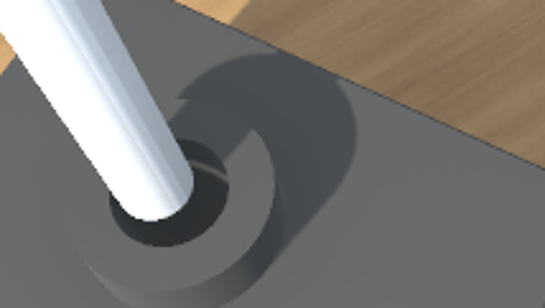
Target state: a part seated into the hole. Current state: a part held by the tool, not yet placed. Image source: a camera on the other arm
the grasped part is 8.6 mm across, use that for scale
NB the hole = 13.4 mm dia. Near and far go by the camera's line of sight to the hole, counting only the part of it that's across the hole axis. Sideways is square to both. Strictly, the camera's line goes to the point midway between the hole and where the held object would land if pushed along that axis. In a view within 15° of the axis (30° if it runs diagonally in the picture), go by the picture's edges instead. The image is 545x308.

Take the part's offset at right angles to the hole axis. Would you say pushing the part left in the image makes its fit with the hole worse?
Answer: Yes
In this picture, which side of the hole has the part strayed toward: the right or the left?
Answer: It has strayed toward the left.
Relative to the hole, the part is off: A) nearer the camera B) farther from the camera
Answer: B
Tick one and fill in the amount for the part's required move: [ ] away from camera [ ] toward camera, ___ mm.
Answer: Toward camera, 1.5 mm
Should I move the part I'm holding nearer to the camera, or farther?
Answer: I should move it nearer.
